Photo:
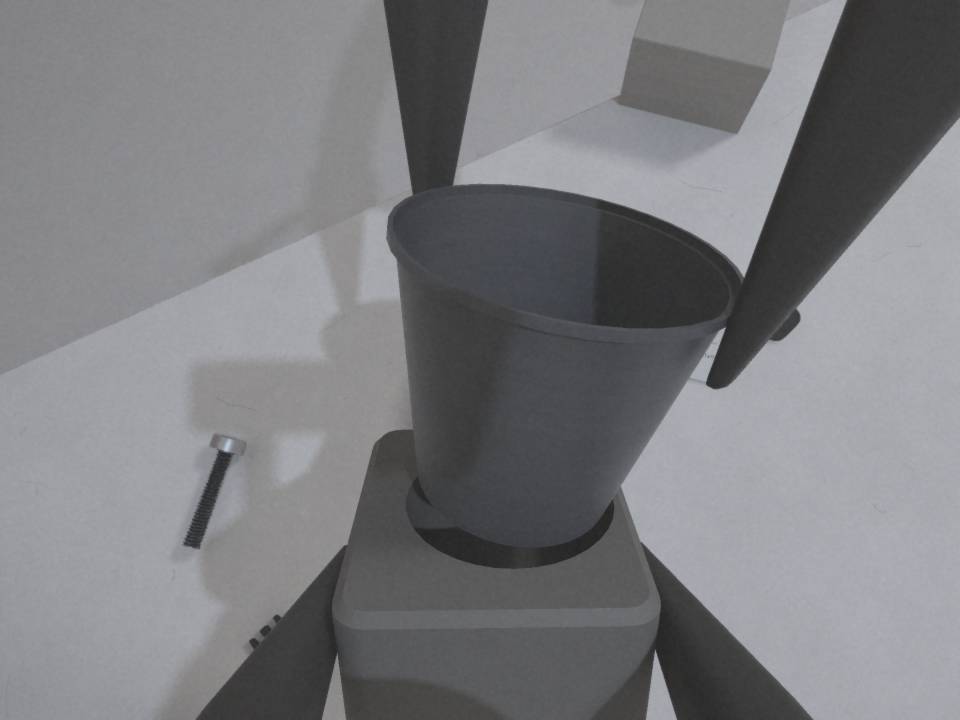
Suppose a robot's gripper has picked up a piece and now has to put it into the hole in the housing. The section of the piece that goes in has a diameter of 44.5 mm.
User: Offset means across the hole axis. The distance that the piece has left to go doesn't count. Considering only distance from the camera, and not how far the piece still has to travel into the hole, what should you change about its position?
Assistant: Move it closer to the camera

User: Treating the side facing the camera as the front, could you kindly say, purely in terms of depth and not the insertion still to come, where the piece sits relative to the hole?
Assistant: Behind it

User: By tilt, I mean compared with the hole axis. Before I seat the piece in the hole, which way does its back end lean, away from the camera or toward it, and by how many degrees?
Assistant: Toward the camera, by 7 degrees.

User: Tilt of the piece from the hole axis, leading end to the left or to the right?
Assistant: left

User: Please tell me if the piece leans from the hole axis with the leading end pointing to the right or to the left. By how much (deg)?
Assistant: 10 degrees left

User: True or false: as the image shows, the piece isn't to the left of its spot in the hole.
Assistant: True

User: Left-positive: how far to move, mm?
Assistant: 0.7 mm
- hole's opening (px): [509, 497]
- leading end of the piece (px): [512, 474]
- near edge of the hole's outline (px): [508, 568]
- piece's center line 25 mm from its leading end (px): [533, 385]
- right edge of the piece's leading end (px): [605, 488]
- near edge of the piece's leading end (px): [509, 545]
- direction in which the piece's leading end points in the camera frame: [-0.15, 0.84, 0.51]
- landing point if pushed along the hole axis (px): [512, 491]
